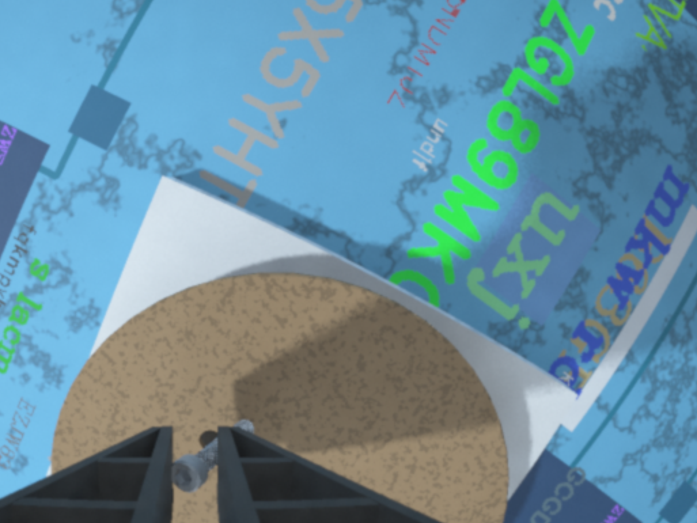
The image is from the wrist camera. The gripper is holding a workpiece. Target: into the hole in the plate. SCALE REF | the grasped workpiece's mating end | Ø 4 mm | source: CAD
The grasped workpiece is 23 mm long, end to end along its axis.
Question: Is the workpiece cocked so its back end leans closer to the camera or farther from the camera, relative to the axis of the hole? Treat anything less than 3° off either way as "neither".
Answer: Farther

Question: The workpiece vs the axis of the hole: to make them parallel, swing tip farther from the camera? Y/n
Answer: Yes

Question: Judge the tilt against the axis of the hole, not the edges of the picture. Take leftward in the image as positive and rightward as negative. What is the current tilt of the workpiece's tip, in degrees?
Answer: -19°

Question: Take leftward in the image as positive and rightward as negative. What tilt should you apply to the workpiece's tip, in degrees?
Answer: 19°

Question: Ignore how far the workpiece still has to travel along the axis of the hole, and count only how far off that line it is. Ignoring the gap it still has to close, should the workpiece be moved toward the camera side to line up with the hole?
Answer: No

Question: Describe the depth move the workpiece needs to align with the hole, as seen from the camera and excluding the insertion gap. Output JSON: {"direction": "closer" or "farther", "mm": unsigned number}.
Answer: {"direction": "farther", "mm": 7}

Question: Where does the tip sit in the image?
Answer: (245, 428)

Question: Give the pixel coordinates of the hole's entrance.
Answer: (210, 440)

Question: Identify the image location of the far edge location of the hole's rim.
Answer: (207, 450)

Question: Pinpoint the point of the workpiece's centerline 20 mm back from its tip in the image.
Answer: (193, 470)

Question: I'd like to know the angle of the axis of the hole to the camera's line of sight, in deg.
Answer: 27°

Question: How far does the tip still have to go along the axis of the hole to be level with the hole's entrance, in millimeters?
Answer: 2 mm

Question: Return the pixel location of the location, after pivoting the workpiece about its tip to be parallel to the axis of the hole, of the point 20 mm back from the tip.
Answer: (232, 475)
